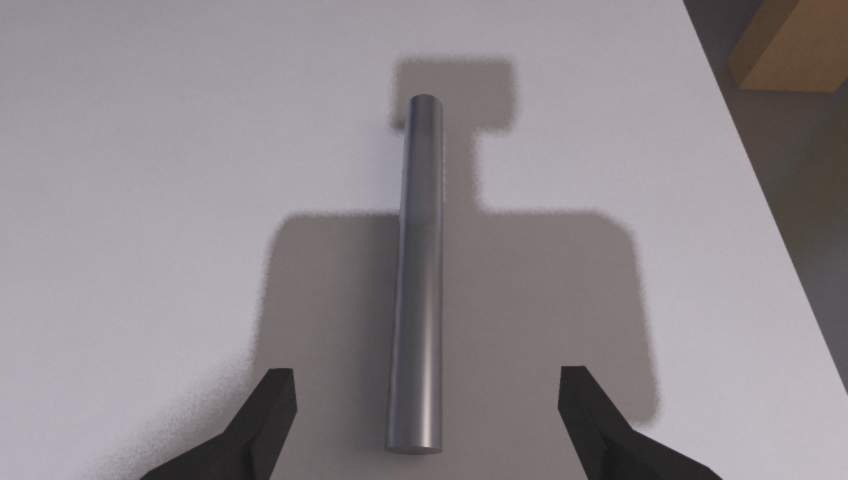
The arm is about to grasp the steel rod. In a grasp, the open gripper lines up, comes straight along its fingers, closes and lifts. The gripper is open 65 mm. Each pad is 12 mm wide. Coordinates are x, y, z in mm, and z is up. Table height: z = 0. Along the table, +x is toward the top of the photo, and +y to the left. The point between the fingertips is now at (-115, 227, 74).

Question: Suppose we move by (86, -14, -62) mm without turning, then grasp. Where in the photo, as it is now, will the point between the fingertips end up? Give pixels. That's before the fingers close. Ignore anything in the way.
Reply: (457, 234)

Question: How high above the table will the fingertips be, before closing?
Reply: 12 mm

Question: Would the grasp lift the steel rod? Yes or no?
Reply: Yes
